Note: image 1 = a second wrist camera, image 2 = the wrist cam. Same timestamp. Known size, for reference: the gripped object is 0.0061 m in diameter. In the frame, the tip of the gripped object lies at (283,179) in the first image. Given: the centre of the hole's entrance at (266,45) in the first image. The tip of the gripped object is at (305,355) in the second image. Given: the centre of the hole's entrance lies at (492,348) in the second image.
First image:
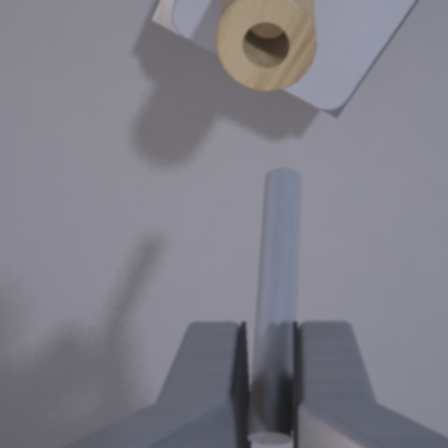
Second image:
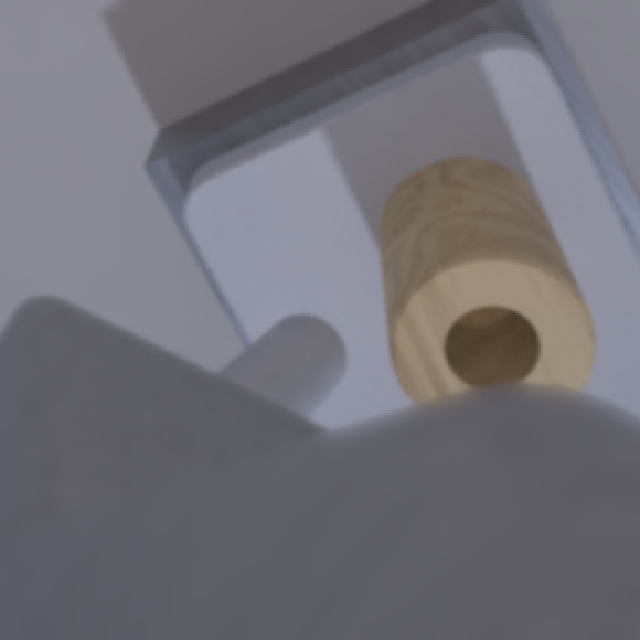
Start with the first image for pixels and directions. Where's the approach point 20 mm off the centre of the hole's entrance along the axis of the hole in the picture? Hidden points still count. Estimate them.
(262,106)
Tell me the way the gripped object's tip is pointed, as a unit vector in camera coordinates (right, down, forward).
[0.04, -0.89, 0.46]
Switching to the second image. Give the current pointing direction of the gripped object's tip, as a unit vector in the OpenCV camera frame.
[0.39, -0.08, 0.92]
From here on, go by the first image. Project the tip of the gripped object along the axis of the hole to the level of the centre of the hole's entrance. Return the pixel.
(284,132)
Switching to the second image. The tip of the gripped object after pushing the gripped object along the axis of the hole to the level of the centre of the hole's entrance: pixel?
(308,271)
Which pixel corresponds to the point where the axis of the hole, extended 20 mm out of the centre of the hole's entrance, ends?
(528,488)
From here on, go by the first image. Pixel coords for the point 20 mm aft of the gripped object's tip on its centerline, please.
(277,285)
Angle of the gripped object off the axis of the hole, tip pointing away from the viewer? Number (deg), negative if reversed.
-19
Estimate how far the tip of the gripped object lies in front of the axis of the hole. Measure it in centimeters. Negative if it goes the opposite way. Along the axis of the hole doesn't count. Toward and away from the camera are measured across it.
-1.60
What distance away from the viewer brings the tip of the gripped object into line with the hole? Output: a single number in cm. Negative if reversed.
-1.60
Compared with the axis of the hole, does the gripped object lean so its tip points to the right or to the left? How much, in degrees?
1° right
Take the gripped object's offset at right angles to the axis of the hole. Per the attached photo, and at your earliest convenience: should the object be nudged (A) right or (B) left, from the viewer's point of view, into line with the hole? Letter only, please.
B
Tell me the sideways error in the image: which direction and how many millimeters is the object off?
Right, 3.7 mm
